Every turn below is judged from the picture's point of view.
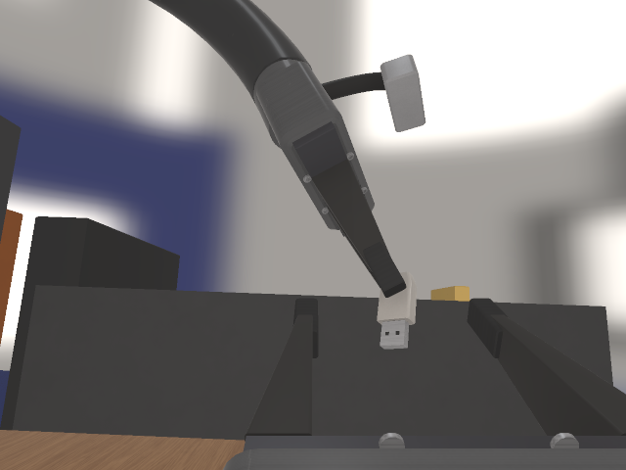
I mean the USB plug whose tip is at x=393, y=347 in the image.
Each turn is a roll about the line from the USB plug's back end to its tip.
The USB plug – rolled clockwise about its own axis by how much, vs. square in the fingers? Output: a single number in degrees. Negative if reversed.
-17
